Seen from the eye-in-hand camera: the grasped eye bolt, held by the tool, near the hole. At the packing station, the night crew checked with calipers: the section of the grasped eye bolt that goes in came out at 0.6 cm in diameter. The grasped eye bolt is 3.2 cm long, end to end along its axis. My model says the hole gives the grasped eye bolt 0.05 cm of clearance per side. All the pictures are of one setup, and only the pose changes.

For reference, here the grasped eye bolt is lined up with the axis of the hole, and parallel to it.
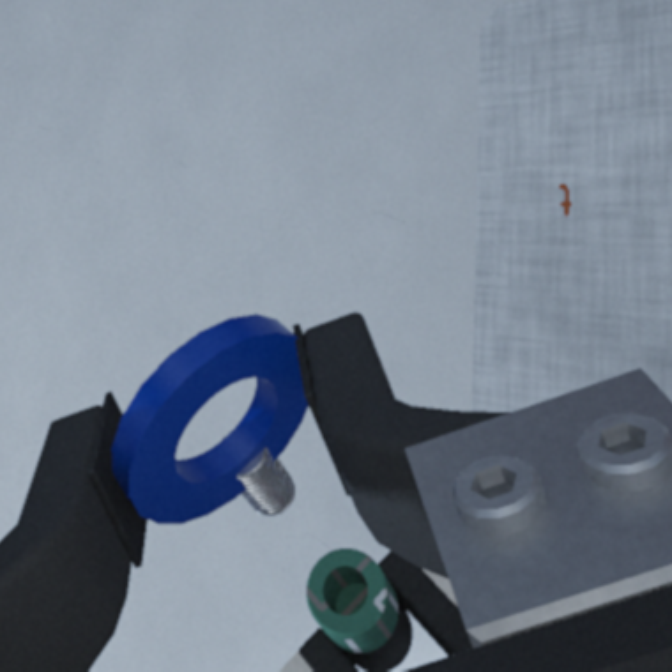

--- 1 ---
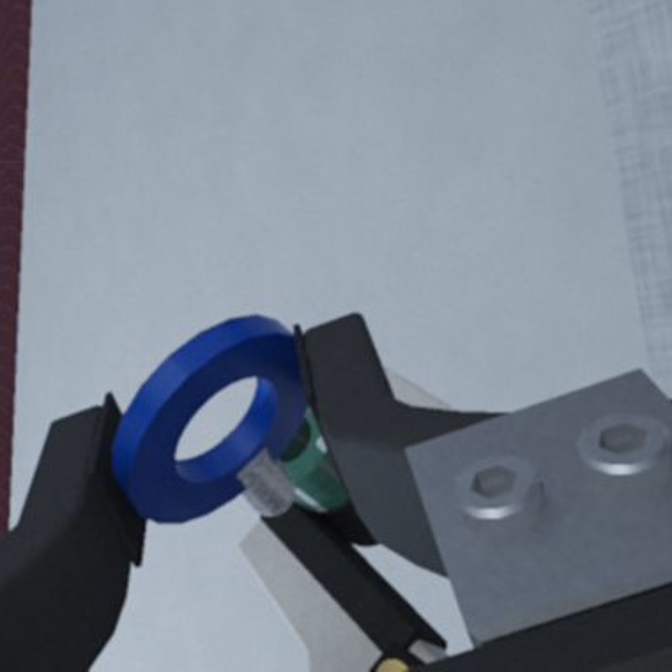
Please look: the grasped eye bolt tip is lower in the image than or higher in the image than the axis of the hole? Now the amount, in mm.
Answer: Lower, 6.7 mm
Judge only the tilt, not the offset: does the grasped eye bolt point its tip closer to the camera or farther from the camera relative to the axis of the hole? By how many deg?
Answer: Farther, 15.0°
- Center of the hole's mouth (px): (289, 437)
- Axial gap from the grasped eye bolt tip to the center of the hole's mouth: 7.9 mm
